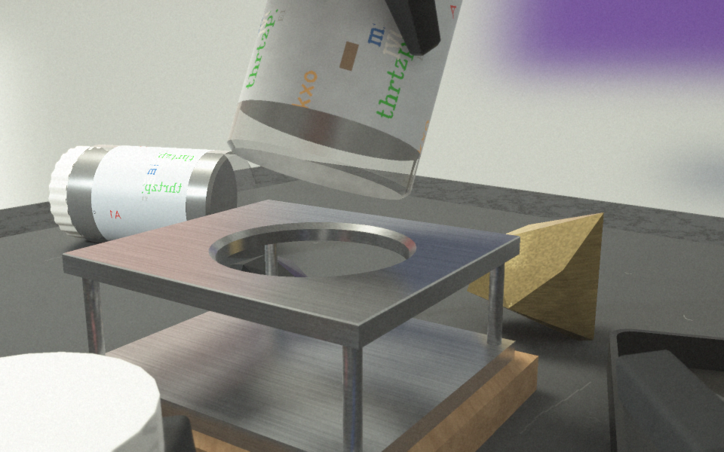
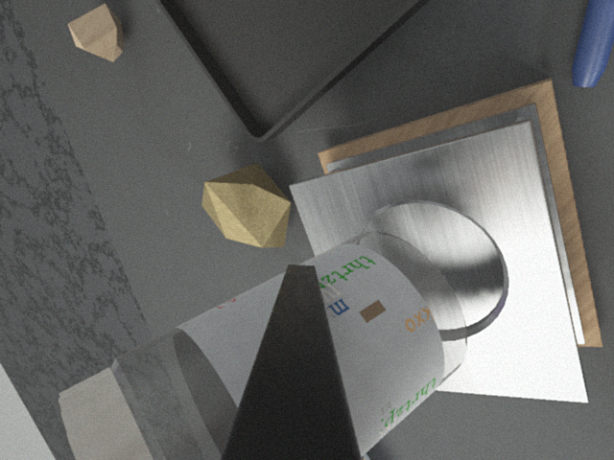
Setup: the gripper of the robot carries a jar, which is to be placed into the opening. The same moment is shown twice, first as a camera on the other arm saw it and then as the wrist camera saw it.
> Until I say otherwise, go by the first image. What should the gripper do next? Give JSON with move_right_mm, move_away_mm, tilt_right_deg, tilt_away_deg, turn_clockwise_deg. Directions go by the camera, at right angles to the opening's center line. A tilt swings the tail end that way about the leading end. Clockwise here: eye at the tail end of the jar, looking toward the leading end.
{"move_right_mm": -1.7, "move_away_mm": -1.8, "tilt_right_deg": -16, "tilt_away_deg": -17, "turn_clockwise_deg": 0}
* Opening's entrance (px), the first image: (313, 246)
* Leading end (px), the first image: (317, 175)
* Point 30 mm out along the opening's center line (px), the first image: (311, 153)
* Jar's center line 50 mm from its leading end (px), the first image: (358, 25)
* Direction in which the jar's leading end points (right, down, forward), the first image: [-0.26, 0.96, -0.07]
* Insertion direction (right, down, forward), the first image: [0.00, 0.97, 0.23]
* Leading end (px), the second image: (399, 303)
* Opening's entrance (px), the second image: (421, 274)
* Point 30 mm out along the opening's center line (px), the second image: (399, 314)
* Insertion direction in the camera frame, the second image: [0.49, -0.39, 0.78]
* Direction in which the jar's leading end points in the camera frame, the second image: [0.78, -0.36, 0.51]
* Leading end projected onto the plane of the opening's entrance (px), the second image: (415, 274)
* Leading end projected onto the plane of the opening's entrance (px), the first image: (318, 244)
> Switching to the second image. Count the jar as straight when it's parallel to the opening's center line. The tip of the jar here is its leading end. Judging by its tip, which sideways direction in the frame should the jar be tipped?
Left
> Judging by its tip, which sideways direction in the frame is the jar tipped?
Right
